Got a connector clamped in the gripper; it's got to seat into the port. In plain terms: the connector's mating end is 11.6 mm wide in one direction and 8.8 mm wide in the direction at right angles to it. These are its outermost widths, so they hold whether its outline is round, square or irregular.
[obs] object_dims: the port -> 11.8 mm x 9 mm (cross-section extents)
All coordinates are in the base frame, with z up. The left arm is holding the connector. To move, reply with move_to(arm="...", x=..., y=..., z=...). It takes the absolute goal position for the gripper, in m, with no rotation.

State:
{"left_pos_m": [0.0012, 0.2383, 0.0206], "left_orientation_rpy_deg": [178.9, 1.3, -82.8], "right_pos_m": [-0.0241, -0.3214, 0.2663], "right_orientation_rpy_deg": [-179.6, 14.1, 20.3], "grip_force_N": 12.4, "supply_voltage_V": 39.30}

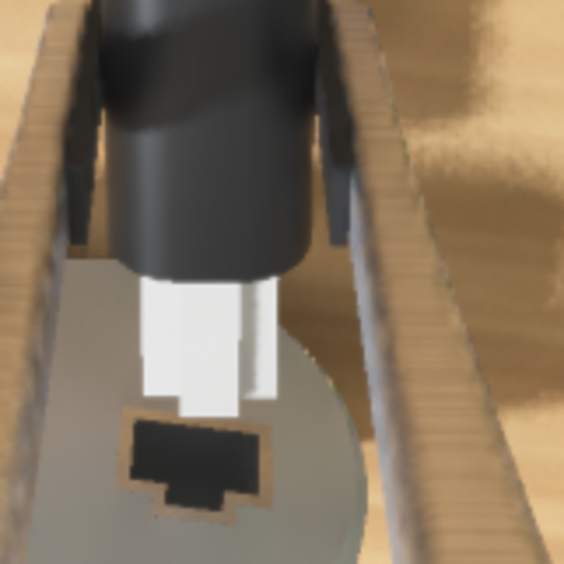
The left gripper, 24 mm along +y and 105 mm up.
move_to(arm="left", x=0.0012, y=0.2623, z=0.1256)
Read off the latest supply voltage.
39.30 V
